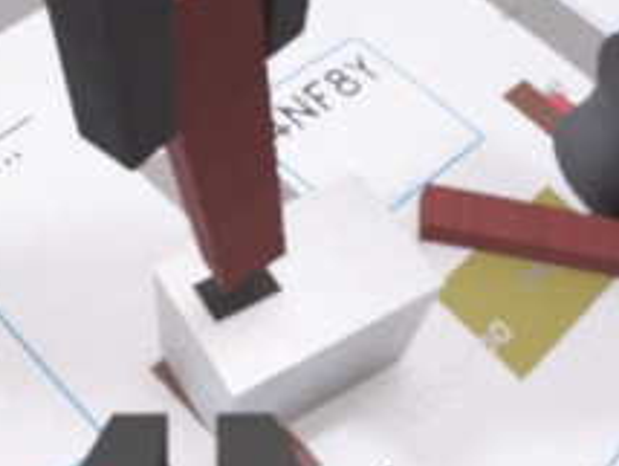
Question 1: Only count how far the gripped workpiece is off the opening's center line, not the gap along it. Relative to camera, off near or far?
Far
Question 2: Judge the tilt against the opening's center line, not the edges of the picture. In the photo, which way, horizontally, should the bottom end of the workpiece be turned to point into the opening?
Left
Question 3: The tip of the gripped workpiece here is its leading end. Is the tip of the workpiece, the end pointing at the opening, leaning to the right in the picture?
Yes
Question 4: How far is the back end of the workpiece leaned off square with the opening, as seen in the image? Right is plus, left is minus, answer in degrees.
-8°
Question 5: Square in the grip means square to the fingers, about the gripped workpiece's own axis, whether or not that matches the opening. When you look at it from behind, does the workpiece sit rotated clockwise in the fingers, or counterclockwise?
clockwise
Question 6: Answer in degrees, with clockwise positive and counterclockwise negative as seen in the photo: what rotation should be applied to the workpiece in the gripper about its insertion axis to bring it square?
-17°
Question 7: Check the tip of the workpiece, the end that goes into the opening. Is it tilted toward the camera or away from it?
Away from it
